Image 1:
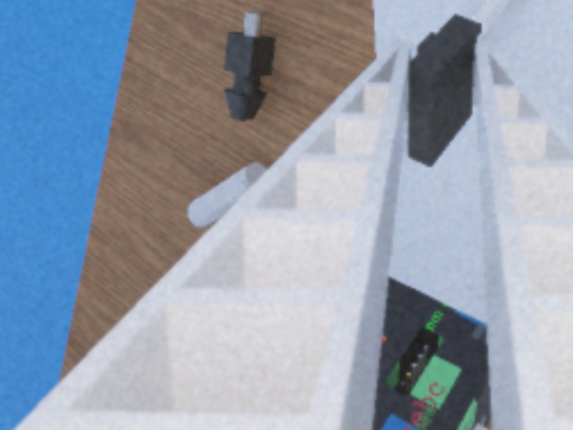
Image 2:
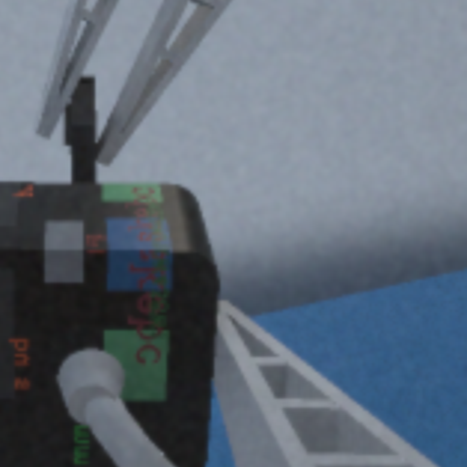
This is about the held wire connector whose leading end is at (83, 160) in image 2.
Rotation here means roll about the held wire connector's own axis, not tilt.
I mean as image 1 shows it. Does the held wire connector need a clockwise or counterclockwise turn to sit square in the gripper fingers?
counterclockwise
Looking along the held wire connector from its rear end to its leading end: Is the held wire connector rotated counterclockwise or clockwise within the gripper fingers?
clockwise
